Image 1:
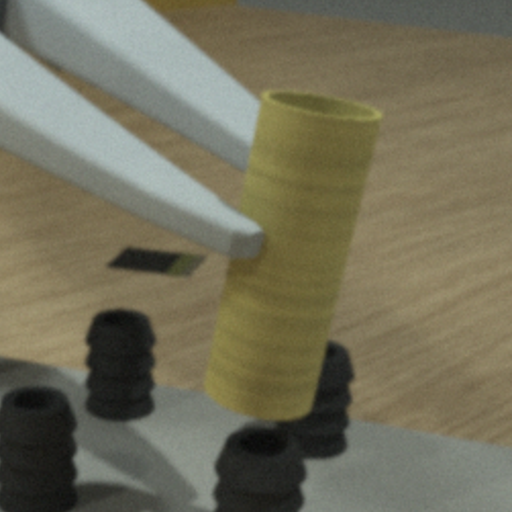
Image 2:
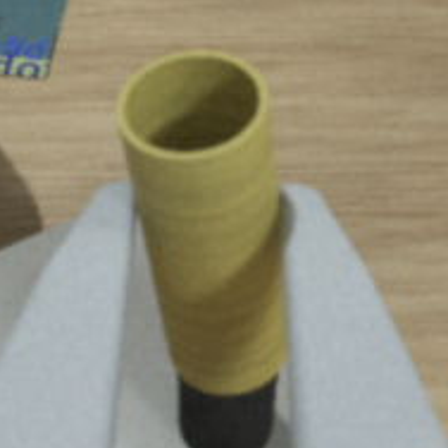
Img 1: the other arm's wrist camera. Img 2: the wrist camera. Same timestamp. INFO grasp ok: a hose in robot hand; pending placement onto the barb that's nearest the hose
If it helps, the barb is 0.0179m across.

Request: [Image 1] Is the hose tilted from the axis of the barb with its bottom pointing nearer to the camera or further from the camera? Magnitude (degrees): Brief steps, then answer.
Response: If it were straight, the hose would be seen about 64° from end-on
It's seen about 66° from end-on
Its back end leans 66 - 64 = 2° further from the camera, so its bottom points nearer to the camera
Answer: nearer, 2°

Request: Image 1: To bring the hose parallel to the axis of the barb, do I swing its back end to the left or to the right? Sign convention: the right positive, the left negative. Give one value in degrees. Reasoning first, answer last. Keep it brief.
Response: Bottom at [257, 395]
50 mm back along its center line: [315, 132]
If it were straight, that would be at [275, 130]
The difference has a component of 40.3 px to the right
At about 5.98 px/mm, that's 40.3 / 5.98 = 6.7 mm
Its back end leans asin(6.7 / 50) = 8° that way, so its bottom points to the left
Answer: -8
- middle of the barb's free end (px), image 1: [262, 444]
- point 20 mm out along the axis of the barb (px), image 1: [269, 347]
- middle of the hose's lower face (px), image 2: [229, 340]
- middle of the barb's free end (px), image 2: [228, 356]
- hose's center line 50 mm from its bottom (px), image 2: [195, 127]
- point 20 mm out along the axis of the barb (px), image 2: [230, 294]
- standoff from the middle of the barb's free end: 9.4 mm
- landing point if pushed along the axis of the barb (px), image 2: [228, 368]
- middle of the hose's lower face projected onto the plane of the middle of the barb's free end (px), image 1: [254, 439]

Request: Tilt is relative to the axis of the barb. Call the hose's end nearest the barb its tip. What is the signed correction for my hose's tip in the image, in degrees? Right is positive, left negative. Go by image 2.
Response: -7°
